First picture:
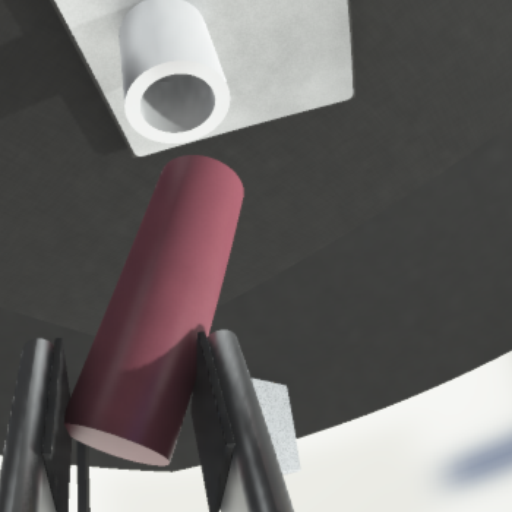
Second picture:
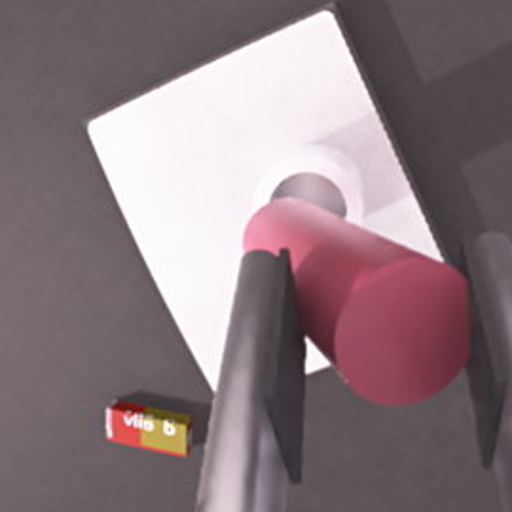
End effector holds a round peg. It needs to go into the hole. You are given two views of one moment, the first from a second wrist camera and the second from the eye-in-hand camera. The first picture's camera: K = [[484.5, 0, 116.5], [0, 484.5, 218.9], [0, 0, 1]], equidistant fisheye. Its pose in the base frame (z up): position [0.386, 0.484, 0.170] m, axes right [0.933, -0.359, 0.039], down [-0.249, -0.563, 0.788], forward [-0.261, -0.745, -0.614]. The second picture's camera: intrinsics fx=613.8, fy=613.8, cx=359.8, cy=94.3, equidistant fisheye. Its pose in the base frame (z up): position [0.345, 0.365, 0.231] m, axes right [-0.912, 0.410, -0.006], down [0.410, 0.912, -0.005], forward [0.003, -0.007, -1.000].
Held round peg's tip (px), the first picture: [201, 187]
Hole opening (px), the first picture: [177, 104]
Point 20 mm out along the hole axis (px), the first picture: [187, 149]
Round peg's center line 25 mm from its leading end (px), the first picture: [176, 266]
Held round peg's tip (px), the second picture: [287, 242]
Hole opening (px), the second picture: [306, 211]
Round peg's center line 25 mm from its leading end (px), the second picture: [318, 266]
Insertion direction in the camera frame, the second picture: [0.01, 0.00, 1.00]
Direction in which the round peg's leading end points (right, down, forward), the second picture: [-0.36, 0.04, 0.93]
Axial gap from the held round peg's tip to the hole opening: 35.0 mm
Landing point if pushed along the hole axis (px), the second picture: [301, 215]
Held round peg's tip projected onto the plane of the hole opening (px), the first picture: [183, 101]

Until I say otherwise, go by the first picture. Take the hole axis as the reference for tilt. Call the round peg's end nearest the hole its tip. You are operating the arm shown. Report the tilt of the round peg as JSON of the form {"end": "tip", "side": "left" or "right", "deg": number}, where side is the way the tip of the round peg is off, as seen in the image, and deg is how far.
{"end": "tip", "side": "right", "deg": 21}

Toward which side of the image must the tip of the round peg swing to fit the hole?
Left

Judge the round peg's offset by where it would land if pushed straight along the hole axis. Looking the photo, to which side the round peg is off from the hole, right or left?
Right

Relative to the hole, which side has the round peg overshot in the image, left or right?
Right

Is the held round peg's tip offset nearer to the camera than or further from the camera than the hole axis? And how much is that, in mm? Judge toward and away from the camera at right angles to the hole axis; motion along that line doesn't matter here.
Nearer, 0.8 mm

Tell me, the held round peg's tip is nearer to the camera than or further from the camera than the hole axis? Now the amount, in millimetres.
Nearer, 0.8 mm

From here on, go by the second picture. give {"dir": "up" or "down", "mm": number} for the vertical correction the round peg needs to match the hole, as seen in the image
{"dir": "up", "mm": 1.3}

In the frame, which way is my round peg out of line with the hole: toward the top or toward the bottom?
bottom

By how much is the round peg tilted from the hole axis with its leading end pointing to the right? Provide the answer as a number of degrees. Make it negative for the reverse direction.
-21

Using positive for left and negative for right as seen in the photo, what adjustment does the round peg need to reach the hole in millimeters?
-1.5 mm
